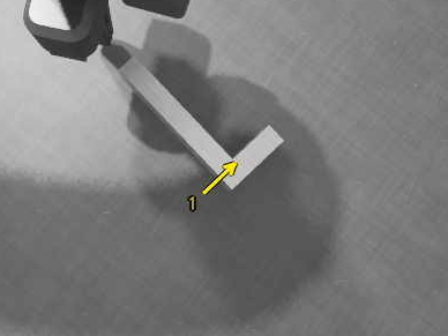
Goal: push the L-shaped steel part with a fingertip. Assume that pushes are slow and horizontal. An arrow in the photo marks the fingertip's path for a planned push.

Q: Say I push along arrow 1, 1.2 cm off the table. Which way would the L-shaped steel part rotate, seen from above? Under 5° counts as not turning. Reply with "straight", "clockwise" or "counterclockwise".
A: counterclockwise
